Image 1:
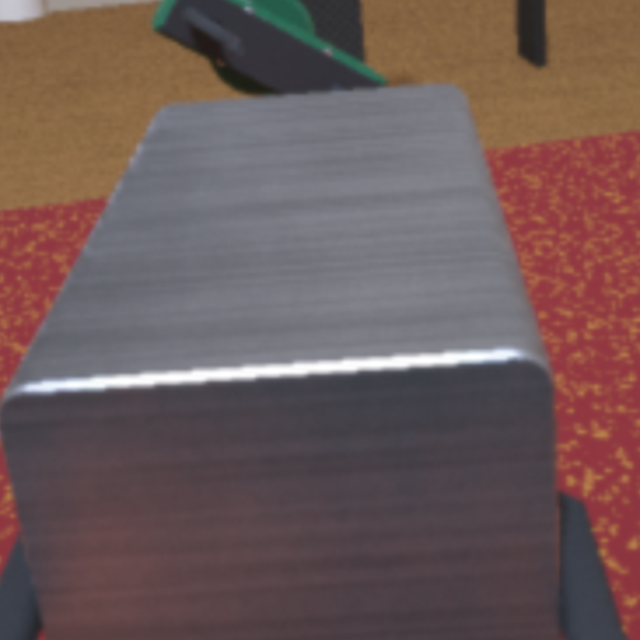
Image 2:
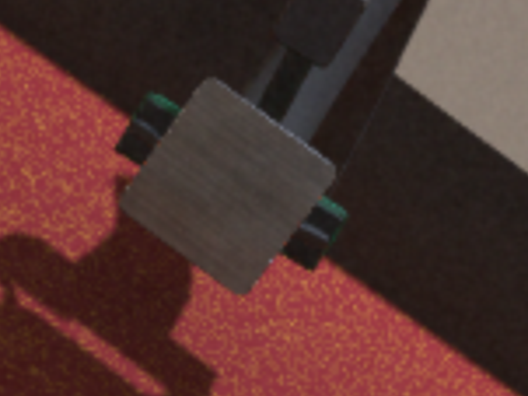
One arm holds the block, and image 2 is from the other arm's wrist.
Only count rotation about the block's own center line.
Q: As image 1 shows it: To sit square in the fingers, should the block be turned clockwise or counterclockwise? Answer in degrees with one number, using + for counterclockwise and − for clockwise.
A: -5
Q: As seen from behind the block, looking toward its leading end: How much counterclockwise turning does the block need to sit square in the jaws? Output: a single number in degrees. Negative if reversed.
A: -5
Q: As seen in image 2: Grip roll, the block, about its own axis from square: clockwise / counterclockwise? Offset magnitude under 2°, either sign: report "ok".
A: clockwise
